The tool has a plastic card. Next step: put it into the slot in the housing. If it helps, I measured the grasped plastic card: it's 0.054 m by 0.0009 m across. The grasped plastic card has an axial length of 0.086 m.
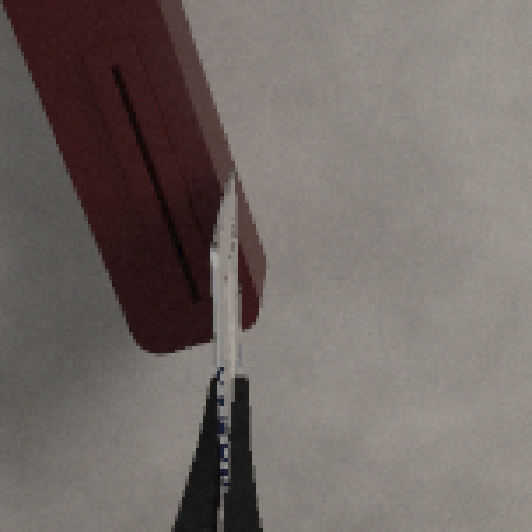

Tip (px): (237, 286)
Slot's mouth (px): (157, 190)
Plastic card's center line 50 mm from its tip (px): (231, 359)
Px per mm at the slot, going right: 4.5
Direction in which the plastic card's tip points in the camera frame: [-0.03, -0.29, 0.96]
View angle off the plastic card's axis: 14.7 degrees
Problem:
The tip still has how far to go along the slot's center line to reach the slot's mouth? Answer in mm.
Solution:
Can't tell exactly when looking along the axis: about 0 to 9 mm. A side view would help.
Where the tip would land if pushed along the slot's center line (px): (237, 285)
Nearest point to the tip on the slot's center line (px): (157, 190)
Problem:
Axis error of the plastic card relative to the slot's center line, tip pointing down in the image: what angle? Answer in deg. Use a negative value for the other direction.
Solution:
1.3
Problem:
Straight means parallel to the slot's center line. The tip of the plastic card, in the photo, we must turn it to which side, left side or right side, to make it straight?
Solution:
right
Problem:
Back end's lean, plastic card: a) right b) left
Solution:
a
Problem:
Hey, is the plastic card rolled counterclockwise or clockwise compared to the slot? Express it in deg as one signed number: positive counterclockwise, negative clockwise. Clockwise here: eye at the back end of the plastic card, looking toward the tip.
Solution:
-16.1
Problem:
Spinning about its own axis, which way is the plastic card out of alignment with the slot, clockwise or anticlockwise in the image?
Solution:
It's out clockwise.
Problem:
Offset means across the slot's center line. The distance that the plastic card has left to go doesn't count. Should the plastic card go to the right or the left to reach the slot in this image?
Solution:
The left
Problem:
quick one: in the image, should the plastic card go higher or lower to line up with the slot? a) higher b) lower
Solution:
a
